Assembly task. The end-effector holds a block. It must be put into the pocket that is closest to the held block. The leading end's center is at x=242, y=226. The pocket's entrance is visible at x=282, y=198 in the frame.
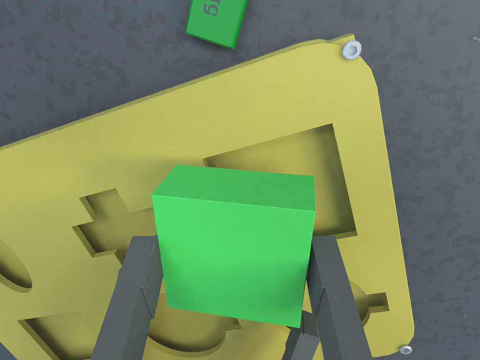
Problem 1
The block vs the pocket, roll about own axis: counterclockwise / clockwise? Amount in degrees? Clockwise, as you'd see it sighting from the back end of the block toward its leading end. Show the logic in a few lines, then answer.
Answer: Across its leading end, its midline runs from x=182, y=219 to x=306, y=233
Matched to the pocket, that would run from x=187, y=236 to x=305, y=215
So it's rolled about 19° clockwise
Final answer: Clockwise, 19 deg

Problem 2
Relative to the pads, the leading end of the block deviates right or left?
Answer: Right

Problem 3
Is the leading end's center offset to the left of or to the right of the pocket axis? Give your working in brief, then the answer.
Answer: Leading end at x=242, y=226, pocket at x=282, y=198
Gap along the axis ≈ 10.2 mm
Pushed straight in, it lands at x=245, y=211
Its miss has a component of 34.4 px left
Scale that way ≈ 2.58 px/mm
Offset = 34.4 / 2.58 = 13.3 mm
Final answer: Left

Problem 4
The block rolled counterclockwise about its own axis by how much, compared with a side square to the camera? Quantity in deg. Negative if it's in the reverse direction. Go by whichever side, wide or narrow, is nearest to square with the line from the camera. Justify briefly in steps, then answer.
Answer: Across its leading end, its midline runs from x=182, y=219 to x=306, y=233
Square to the camera, that would run from x=182, y=208 to x=303, y=244
So it's rolled about 13° counterclockwise
Final answer: +13

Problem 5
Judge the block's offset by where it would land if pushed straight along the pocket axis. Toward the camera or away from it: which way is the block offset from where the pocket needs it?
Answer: Away

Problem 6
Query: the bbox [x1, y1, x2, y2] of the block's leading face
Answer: [176, 164, 313, 281]

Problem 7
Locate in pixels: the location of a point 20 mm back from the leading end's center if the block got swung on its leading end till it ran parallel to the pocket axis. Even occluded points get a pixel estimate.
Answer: x=234, y=264
